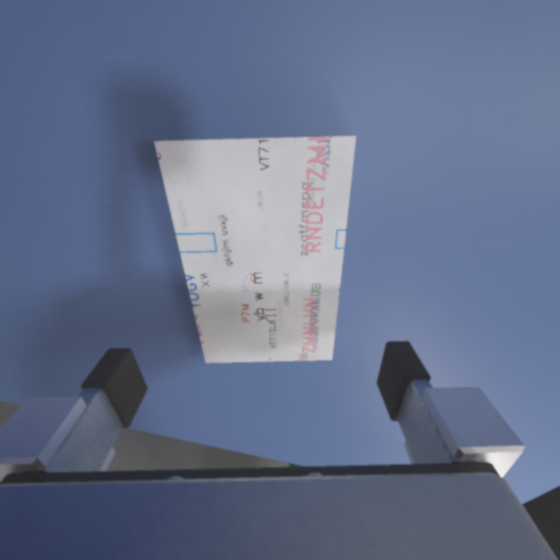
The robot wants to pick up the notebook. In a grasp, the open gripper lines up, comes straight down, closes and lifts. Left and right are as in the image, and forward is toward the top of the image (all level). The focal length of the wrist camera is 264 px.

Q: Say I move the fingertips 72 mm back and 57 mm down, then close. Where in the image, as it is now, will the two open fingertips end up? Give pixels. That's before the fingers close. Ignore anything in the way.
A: (199, 374) and (336, 371)

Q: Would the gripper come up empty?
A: Yes.

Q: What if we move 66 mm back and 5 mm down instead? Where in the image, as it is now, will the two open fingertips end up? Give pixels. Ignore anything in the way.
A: (175, 441) and (355, 437)

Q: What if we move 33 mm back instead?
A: (158, 414) and (367, 409)
